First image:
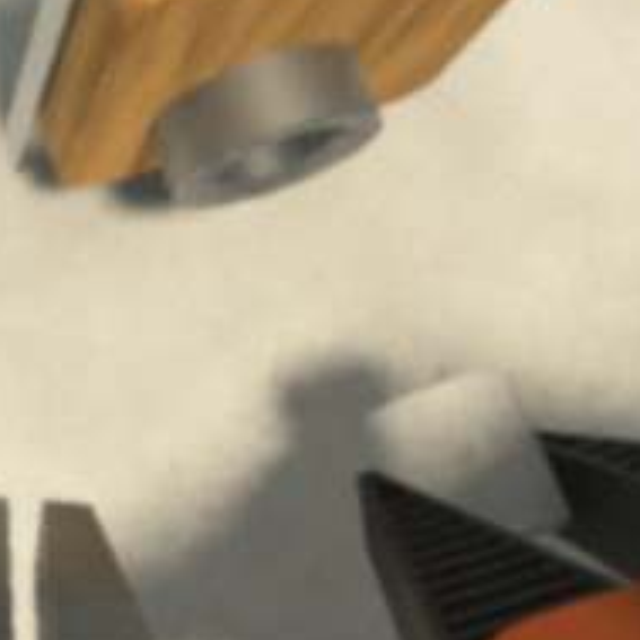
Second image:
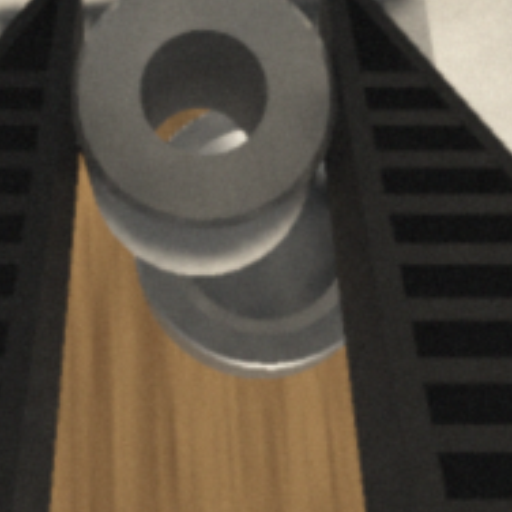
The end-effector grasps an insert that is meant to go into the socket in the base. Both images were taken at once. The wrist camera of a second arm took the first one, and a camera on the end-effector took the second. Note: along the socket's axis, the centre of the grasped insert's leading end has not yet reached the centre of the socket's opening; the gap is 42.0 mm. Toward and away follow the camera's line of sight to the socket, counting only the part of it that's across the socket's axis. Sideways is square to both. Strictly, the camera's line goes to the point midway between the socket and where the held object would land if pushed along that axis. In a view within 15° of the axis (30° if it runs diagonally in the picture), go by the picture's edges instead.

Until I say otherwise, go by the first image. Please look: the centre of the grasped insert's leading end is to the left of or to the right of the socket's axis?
Right
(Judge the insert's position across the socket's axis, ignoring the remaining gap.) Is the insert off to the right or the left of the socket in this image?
The right
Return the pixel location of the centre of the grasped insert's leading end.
[434, 395]
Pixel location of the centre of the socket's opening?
[277, 164]
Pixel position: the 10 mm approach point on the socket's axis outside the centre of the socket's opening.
[299, 222]
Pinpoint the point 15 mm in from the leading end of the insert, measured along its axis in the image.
[473, 489]
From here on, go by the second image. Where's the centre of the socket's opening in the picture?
[263, 227]
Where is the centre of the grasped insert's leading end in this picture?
[199, 160]
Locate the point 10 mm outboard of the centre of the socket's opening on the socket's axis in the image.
[267, 209]
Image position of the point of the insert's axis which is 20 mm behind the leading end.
[203, 103]
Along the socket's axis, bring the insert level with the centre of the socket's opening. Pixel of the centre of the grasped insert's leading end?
[194, 248]
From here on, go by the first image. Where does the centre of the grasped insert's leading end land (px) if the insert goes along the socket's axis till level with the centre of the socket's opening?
[334, 145]
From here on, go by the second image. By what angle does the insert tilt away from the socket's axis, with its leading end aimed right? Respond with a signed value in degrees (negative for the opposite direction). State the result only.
0
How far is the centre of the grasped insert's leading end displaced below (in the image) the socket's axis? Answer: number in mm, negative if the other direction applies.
2.6
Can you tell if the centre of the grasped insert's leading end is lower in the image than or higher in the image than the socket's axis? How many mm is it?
Lower, 2.6 mm
